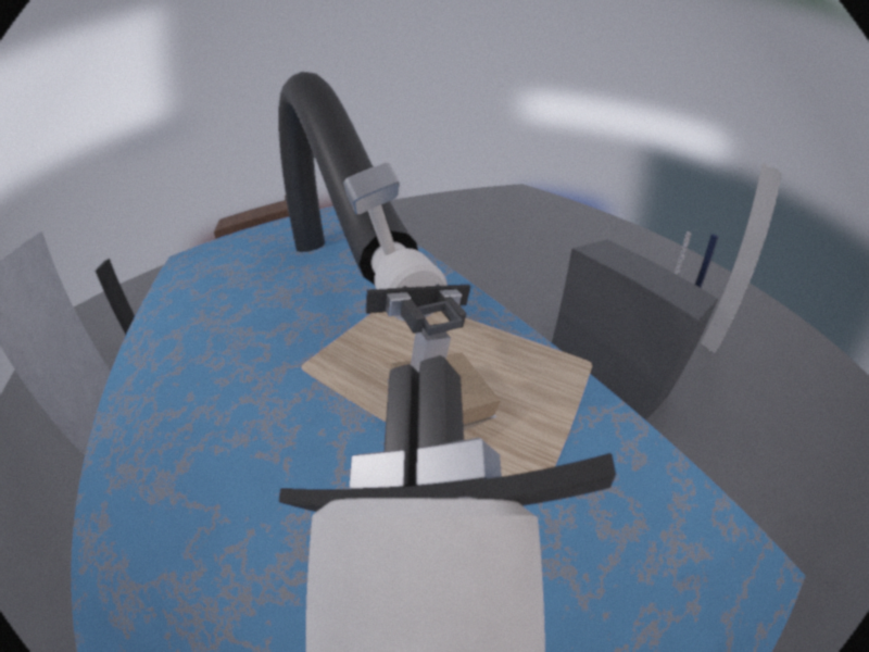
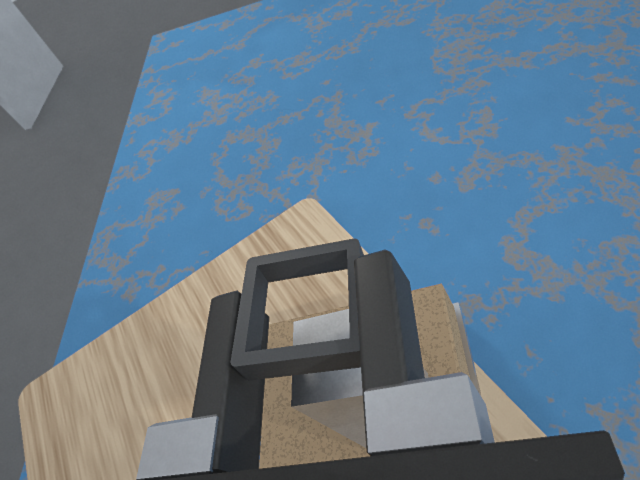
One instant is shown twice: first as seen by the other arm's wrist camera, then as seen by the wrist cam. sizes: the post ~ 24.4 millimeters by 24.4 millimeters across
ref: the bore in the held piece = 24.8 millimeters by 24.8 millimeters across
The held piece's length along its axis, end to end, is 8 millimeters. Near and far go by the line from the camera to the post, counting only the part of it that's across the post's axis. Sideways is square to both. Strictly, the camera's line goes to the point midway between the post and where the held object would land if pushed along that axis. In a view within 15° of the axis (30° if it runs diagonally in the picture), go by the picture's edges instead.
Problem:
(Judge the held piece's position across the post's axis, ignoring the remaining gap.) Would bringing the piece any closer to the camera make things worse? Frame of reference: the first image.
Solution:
Yes

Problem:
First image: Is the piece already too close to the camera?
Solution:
Yes

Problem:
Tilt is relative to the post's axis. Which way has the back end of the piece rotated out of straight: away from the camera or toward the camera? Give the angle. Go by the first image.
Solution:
Toward the camera, 8.1°

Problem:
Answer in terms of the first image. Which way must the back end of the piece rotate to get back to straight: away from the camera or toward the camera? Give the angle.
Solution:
Away from the camera, 8.1°

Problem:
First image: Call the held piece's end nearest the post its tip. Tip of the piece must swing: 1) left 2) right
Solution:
1

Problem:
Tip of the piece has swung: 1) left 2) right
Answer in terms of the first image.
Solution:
2

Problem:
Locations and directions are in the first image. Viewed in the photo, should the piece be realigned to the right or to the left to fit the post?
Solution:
Left

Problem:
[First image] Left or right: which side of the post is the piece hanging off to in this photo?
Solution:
right

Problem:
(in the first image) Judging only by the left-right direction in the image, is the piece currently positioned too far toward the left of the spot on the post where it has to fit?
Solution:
No
